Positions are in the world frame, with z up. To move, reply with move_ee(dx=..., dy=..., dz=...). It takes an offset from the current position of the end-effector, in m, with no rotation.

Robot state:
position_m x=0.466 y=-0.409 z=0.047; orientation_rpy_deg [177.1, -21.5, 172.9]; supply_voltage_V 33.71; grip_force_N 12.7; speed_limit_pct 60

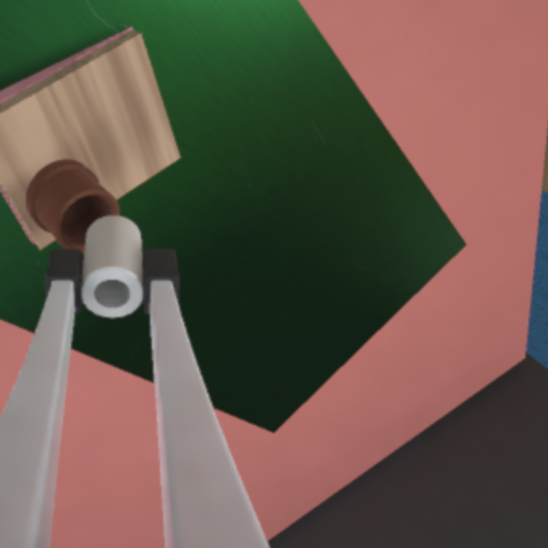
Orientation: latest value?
[177.1, -21.5, 172.9]
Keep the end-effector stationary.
move_ee(dx=0.000, dy=0.000, dz=0.000)
